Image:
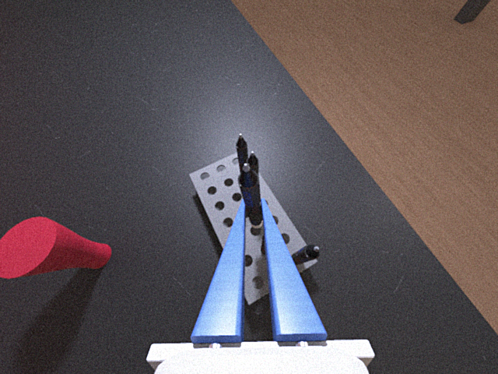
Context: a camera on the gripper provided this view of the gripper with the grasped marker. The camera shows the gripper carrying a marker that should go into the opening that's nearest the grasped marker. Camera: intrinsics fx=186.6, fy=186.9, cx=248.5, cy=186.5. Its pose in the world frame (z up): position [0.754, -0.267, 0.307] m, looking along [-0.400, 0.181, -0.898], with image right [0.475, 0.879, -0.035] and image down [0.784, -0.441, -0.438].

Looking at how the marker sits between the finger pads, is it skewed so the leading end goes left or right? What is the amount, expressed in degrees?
right, 3 degrees

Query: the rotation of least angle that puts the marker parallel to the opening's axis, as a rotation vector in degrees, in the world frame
[-3, 1, 0]

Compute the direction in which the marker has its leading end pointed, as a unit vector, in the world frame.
[0.02, 0.05, -1.00]

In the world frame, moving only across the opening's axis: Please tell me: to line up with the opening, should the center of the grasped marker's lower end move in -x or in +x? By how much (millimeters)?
-x, 1.1 mm

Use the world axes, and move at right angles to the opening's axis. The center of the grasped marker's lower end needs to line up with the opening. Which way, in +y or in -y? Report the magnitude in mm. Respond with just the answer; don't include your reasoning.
-y, 1.1 mm

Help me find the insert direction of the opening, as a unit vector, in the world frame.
[0.00, 0.00, -1.00]

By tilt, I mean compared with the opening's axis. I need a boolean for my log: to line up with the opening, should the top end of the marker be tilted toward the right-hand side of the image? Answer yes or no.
yes
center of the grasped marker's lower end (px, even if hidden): (256, 222)
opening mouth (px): (255, 230)
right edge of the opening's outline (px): (260, 230)
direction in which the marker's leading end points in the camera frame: [0.09, 0.44, 0.90]
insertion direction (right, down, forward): [0.03, 0.44, 0.90]
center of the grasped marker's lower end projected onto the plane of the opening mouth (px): (256, 230)
